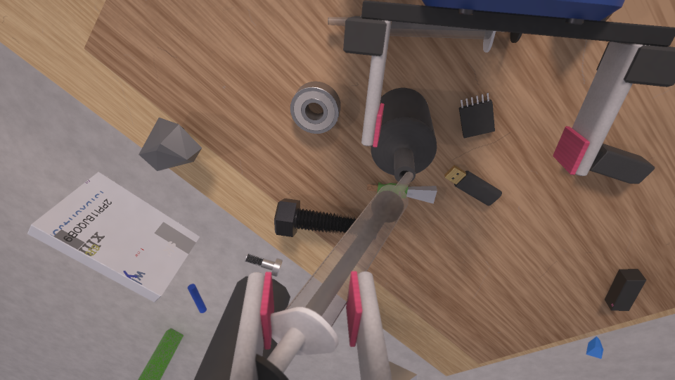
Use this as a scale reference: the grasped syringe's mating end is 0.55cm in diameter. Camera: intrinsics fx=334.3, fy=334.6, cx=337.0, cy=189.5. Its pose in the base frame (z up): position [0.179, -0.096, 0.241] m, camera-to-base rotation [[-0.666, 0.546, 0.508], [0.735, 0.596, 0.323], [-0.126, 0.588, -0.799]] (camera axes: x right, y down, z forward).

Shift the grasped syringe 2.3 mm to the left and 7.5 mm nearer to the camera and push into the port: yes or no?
No. That move goes the wrong way. Swing the grasped syringe's back end 21° to the right and 6° further from the camera, pivoting on its tip. Shift the grasped syringe 2.3 mm to the left and 7.5 mm further from the camera. Then guide it straight in.

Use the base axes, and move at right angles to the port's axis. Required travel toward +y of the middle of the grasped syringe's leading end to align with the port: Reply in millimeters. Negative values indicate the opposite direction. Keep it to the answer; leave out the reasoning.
+4.6

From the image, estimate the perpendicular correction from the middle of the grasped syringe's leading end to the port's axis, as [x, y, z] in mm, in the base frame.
[6.4, 4.6, 0.0]
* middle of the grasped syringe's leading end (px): (409, 175)
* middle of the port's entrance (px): (404, 175)
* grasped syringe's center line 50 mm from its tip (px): (368, 232)
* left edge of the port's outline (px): (399, 175)
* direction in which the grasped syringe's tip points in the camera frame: [0.48, -0.50, 0.72]
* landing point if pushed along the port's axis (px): (408, 163)
